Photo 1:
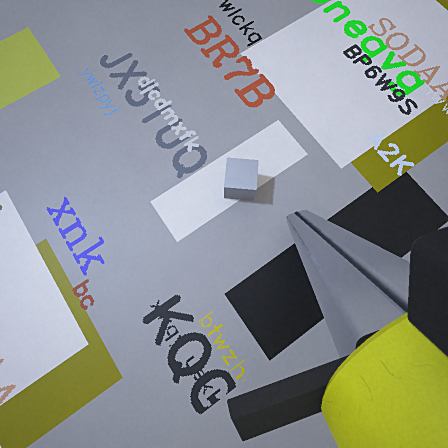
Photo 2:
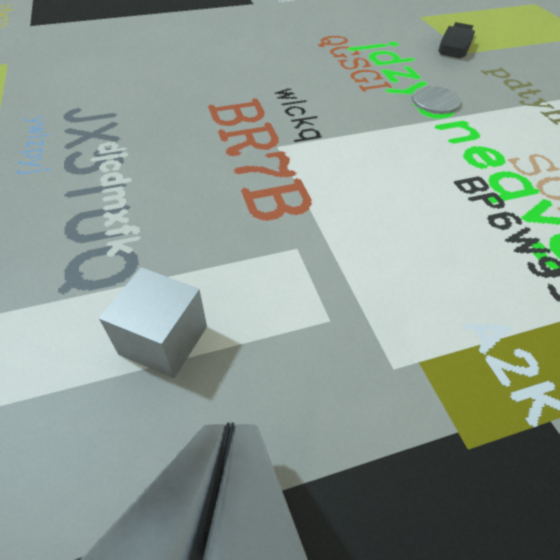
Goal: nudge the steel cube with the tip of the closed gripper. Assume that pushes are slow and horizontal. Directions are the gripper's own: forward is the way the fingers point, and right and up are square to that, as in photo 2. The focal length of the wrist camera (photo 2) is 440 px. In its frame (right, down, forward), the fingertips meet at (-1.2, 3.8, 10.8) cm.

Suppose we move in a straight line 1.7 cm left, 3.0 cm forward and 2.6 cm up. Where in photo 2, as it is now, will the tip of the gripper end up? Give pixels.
(183, 300)

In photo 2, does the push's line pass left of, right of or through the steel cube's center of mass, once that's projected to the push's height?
Right of it

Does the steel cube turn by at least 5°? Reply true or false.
true
